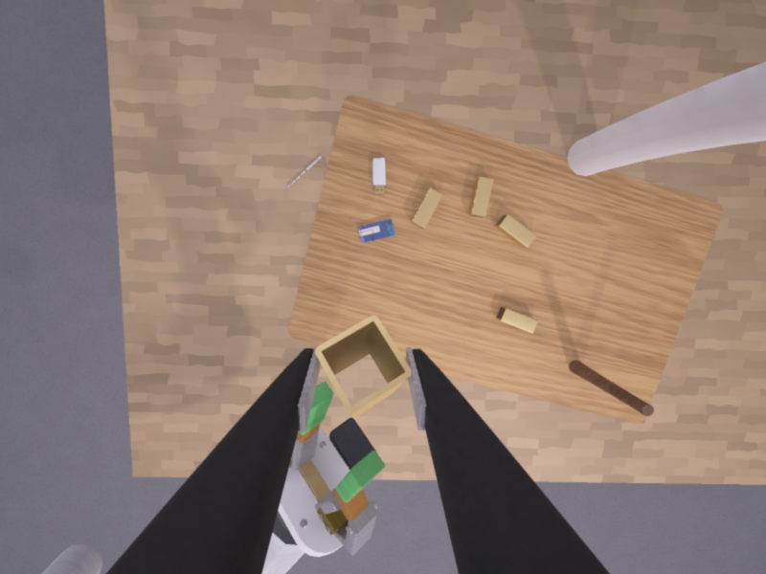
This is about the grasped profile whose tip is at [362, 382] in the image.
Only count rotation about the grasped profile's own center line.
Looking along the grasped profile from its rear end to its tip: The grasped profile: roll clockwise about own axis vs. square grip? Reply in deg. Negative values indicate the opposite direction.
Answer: -32
